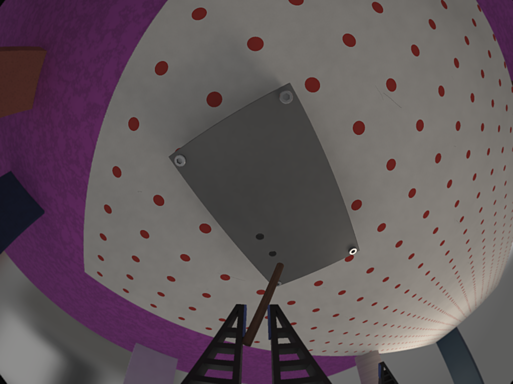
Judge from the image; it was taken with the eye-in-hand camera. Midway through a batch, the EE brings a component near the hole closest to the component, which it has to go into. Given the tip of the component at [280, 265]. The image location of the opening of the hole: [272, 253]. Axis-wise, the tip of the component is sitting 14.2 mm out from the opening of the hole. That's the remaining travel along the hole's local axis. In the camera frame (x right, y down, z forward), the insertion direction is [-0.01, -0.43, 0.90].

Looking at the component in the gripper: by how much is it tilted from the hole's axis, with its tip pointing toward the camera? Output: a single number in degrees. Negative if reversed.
-4
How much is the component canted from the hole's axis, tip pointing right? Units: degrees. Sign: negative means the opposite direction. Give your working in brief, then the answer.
Tip at [280, 265]
50 mm back along its center line: [250, 335]
If it were straight, that would be at [289, 340]
The difference has a component of 38.8 px left
At about 2.21 px/mm, that's 38.8 / 2.21 = 17.6 mm
Its tail end leans asin(17.6 / 50) = 21° that way, so its tip points right
Answer: 21
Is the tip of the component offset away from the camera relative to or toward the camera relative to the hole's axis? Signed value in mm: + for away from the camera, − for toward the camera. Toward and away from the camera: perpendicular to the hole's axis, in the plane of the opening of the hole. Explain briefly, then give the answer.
Tip at [280, 265], hole at [272, 253]
Gap along the axis ≈ 14.2 mm
Pushed straight in, it lands at [278, 250]
Its miss has a component of 3.1 px toward the camera
Scale that way ≈ 1.04 px/mm
Offset = 3.1 / 1.04 = 3.0 mm
Answer: -3.0
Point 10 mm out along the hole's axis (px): [273, 264]
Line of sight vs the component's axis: 47°
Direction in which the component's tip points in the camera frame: [0.34, -0.39, 0.85]
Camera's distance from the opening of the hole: 13.7 cm
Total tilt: 21°
